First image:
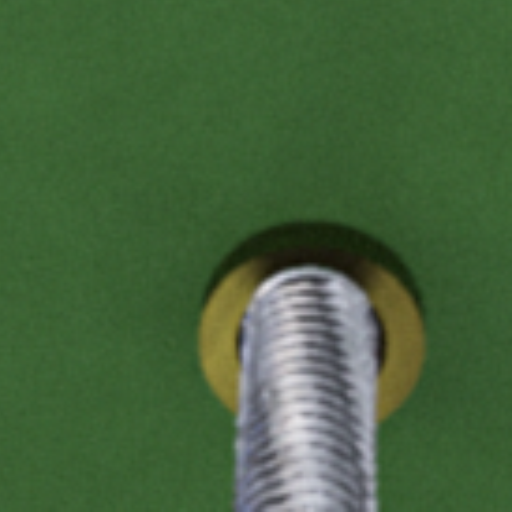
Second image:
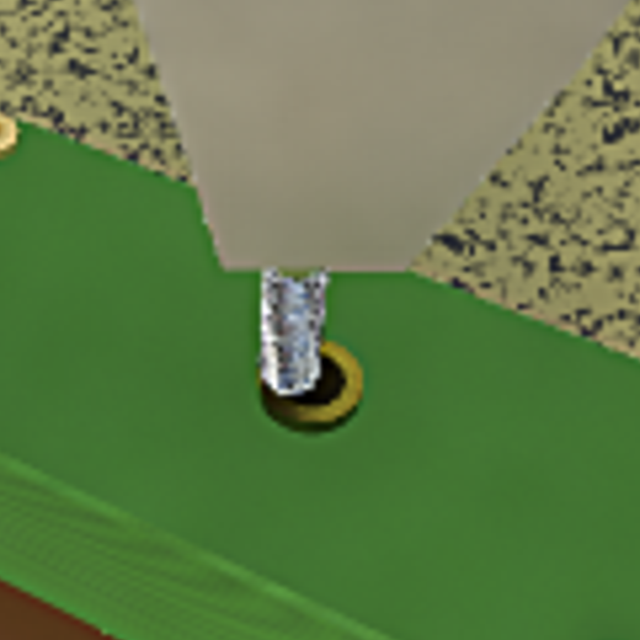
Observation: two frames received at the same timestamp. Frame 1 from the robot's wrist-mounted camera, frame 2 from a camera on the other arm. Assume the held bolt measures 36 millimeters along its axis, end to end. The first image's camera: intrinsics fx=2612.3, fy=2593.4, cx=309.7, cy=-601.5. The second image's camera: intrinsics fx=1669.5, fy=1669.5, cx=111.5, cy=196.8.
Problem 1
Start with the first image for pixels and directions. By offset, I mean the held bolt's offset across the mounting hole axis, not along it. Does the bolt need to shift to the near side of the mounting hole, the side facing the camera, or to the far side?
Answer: far
